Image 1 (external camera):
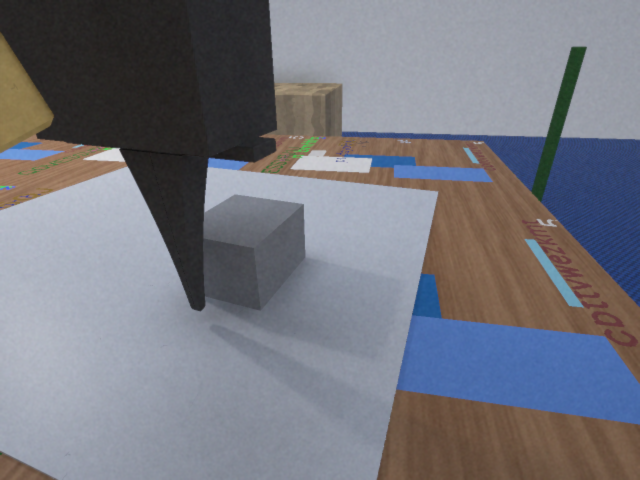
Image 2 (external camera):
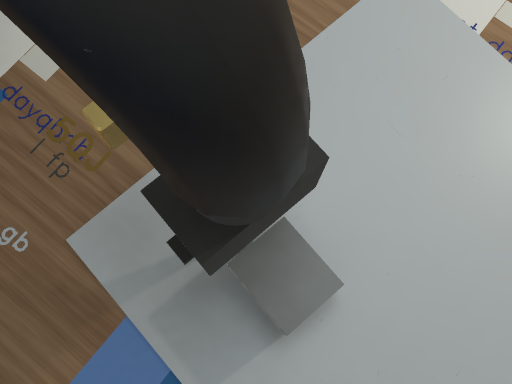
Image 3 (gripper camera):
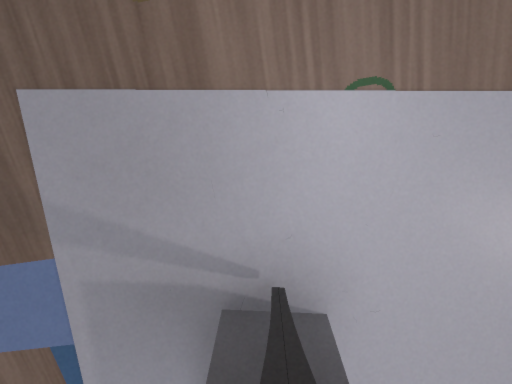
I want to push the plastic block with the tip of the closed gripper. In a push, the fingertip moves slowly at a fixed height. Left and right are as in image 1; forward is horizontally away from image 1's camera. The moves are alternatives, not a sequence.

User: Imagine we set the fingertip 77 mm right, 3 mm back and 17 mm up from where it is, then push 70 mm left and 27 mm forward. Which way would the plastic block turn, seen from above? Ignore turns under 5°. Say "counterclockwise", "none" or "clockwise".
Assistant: clockwise

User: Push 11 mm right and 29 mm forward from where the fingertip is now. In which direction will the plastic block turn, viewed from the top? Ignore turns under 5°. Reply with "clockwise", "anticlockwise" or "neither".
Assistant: neither

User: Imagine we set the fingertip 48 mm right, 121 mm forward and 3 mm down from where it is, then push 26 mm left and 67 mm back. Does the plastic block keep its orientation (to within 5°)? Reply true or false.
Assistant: true

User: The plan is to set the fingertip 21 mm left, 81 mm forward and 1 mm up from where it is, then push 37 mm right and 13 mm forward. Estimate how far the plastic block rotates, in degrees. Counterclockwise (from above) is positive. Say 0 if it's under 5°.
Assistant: -16

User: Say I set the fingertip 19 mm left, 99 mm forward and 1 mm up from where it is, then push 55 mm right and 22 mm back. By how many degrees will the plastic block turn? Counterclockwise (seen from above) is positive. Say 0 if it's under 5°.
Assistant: -36

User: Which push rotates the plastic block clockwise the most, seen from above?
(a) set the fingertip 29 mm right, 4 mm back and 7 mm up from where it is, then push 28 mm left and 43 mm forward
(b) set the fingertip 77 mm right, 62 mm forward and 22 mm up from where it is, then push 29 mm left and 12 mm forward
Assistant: (a)

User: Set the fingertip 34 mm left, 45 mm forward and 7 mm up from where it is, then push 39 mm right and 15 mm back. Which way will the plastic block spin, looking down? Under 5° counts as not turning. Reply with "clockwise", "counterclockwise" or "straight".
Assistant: counterclockwise

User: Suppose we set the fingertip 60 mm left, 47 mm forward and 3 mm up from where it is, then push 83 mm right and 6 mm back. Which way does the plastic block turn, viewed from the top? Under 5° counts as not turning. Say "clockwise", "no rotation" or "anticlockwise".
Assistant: anticlockwise

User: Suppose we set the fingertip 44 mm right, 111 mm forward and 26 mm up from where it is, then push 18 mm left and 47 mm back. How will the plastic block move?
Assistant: It slides along with almost no turn.

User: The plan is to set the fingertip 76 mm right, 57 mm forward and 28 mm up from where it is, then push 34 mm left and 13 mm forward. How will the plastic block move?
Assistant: It slides, and turns counterclockwise by about 15° (seen from above).

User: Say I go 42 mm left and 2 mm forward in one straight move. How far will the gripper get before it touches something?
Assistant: All the way

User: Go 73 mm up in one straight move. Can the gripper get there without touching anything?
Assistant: Yes

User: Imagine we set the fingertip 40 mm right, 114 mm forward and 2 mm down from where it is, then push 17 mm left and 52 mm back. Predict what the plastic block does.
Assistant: It slides along with almost no turn.

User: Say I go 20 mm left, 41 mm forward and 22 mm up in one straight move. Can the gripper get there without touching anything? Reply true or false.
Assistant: false
